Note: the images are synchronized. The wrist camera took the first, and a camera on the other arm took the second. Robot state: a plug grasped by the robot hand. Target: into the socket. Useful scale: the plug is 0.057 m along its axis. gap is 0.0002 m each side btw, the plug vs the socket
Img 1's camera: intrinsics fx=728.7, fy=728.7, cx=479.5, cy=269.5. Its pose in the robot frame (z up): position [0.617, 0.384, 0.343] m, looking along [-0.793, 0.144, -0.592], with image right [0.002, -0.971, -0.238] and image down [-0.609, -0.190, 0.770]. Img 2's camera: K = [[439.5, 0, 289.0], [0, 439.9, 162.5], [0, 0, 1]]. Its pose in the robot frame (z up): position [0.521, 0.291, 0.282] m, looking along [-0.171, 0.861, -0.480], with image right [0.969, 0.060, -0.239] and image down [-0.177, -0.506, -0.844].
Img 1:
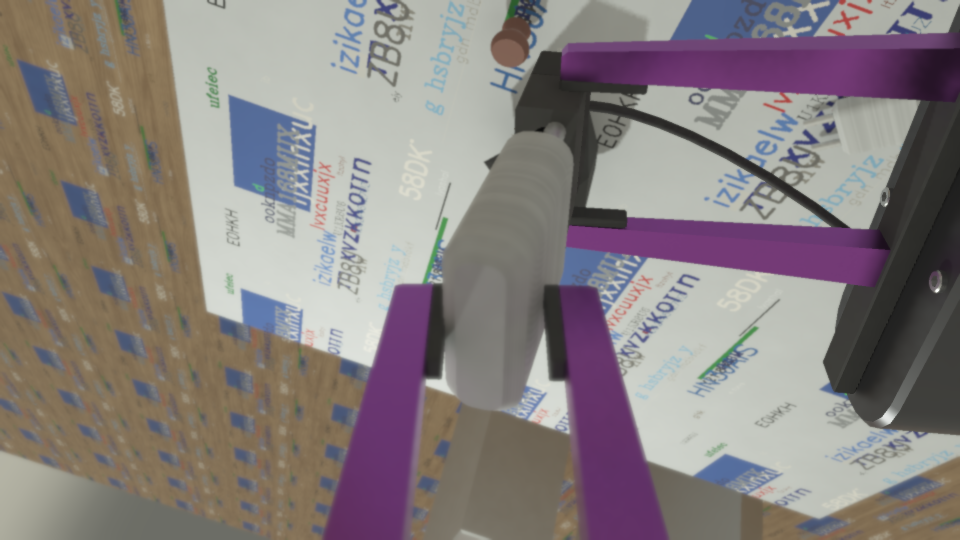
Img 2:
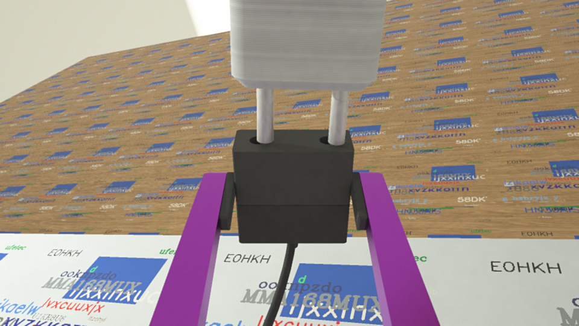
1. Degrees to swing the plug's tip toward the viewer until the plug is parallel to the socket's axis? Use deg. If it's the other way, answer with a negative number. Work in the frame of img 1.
1
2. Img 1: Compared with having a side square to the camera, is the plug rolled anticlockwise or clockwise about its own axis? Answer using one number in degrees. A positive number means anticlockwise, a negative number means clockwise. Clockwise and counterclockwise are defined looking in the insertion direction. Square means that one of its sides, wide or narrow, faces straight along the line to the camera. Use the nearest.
17
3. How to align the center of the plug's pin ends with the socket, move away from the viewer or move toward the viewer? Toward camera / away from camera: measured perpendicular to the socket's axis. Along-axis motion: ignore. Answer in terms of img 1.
away
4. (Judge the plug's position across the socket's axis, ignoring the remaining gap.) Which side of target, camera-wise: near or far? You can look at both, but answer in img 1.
Near.
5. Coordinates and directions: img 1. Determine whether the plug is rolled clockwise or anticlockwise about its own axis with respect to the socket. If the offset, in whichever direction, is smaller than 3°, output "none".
none
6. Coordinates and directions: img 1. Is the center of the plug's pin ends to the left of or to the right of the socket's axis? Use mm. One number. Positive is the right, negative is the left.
1.9
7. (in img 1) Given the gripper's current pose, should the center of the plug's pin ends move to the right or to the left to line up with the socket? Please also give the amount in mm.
1.9 mm left
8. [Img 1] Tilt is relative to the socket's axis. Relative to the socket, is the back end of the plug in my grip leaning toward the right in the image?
No
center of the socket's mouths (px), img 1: (542, 176)
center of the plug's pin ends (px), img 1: (553, 170)
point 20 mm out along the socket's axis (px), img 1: (525, 227)
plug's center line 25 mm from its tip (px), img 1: (526, 232)
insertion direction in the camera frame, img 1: [0.23, -0.60, 0.76]
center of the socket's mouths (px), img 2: (293, 140)
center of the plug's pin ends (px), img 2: (300, 142)
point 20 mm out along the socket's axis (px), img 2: (293, 68)
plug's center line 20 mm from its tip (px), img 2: (304, 68)
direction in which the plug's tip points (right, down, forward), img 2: [-0.03, 0.88, 0.47]
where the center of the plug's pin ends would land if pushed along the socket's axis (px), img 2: (300, 144)
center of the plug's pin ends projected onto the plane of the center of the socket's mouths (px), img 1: (553, 169)
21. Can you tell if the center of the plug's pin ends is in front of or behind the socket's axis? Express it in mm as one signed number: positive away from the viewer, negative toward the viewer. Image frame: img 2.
-2.3
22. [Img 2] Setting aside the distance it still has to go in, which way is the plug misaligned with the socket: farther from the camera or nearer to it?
Nearer
